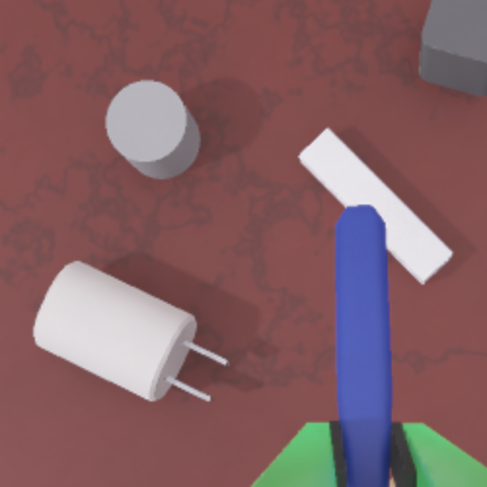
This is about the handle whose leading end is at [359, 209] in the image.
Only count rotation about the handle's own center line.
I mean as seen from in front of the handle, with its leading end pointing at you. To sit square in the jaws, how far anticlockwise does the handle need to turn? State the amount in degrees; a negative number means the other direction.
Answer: 7
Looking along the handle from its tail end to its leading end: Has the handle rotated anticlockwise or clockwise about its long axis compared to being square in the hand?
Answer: Anticlockwise
